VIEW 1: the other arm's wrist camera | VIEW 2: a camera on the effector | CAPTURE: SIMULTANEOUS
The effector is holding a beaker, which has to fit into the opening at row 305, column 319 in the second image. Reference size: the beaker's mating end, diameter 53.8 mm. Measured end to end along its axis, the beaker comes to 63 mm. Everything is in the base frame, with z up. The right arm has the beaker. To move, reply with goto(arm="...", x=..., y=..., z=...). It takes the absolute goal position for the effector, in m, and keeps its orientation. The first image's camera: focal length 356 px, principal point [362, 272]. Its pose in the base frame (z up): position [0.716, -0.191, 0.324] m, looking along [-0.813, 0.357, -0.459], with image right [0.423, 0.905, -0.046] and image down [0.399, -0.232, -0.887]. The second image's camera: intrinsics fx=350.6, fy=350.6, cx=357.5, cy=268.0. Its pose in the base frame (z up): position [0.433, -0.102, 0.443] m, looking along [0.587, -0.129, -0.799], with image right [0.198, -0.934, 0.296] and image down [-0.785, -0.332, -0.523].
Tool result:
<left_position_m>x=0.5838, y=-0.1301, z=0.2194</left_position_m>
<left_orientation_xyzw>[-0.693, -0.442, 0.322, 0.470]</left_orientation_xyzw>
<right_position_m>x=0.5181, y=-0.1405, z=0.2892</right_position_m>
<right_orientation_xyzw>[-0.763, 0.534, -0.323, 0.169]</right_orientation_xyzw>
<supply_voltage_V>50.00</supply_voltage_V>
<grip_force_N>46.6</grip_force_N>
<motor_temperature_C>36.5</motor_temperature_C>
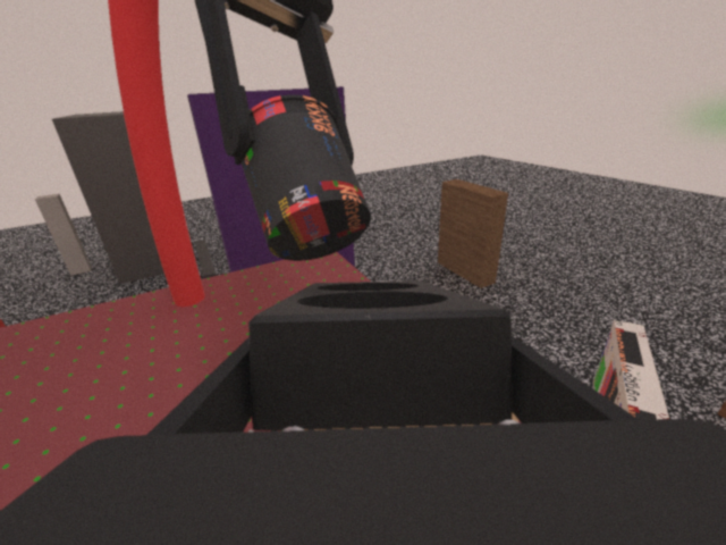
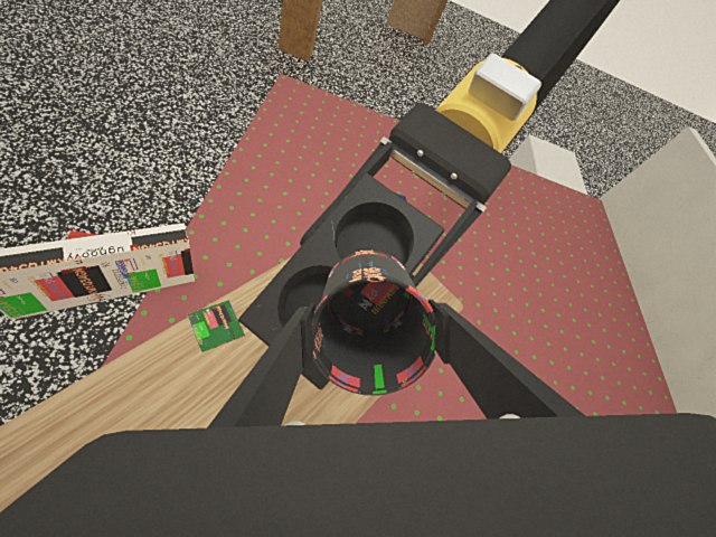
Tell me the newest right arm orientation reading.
[-0.763, 0.534, -0.323, 0.169]
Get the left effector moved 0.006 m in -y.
goto(arm="left", x=0.5838, y=-0.1361, z=0.2194)
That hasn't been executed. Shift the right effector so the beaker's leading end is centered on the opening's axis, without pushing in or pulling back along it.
goto(arm="right", x=0.5068, y=-0.1104, z=0.2779)
